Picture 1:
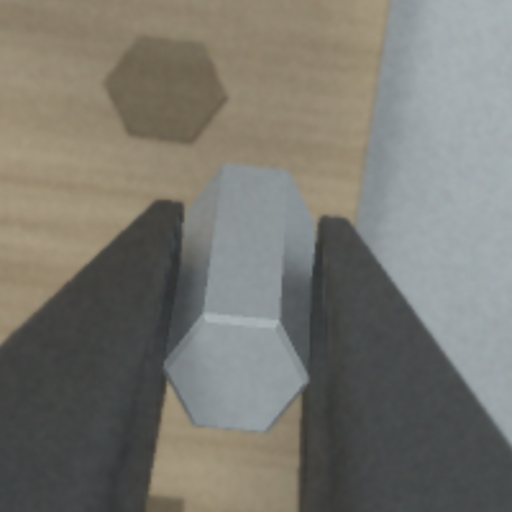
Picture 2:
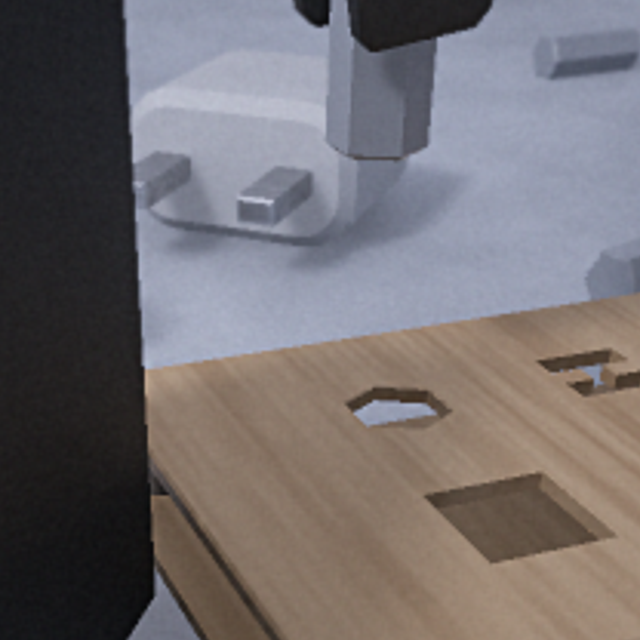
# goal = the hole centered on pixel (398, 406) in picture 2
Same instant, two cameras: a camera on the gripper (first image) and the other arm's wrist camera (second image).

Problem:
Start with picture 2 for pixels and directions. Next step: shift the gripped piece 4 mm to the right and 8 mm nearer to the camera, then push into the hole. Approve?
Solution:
Yes. It's already straight, so go ahead.
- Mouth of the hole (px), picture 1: (165, 91)
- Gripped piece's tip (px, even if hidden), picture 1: (251, 215)
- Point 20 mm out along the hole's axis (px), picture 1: (145, 180)
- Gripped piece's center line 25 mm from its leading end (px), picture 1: (236, 370)
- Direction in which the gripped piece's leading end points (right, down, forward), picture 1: [0.03, -0.39, 0.92]
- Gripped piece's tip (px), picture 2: (376, 148)
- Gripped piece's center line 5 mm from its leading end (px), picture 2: (379, 95)
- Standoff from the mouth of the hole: 24 mm
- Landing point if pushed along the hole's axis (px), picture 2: (362, 374)
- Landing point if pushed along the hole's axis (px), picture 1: (262, 102)
